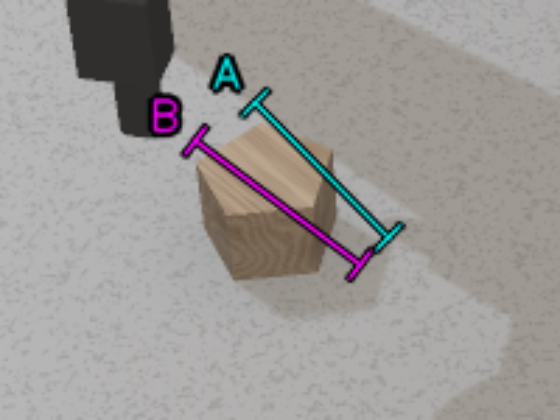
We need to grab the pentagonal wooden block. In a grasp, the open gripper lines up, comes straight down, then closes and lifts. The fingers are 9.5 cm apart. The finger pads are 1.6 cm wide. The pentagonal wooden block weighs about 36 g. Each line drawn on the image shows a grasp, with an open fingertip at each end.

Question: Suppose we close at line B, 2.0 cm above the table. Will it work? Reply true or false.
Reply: true
